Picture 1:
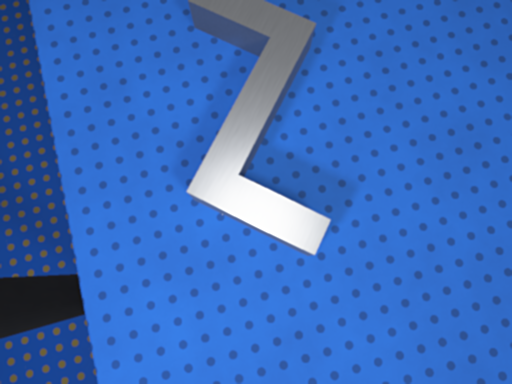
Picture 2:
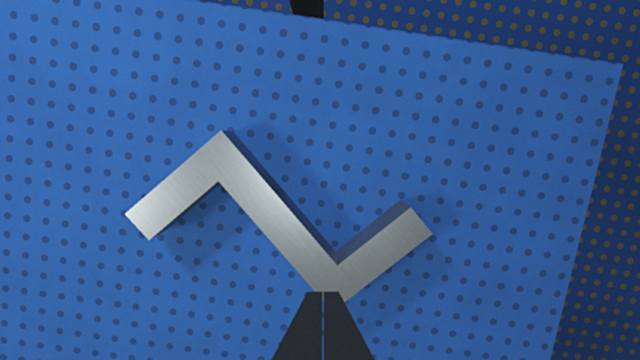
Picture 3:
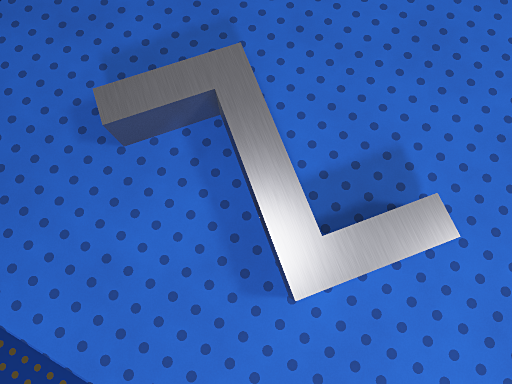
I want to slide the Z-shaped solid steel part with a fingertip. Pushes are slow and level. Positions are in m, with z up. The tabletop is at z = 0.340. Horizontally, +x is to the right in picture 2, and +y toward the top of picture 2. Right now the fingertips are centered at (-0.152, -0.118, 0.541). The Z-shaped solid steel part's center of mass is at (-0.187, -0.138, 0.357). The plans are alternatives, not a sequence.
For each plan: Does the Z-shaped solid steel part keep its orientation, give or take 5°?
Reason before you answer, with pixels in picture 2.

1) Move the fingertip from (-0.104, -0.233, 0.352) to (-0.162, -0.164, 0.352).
Center of mass: (281, 218)
Path: (378, 325) to (311, 247)
Looking along the push, its line passes 0.002 m right of the center of mass.
That leaves almost no lever to turn it.
Answer: Yes

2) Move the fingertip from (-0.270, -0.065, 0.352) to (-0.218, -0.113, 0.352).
Center of mass: (281, 218)
Path: (178, 128) to (243, 186)
Looking along the push, its line passes 0.003 m right of the center of mass.
That leaves almost no lever to turn it.
Answer: Yes

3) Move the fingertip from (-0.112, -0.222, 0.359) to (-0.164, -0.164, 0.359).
Center of mass: (281, 218)
Path: (371, 316) to (308, 249)
Looking along the push, its line passes 0.001 m left of the center of mass.
That leaves almost no lever to turn it.
Answer: Yes
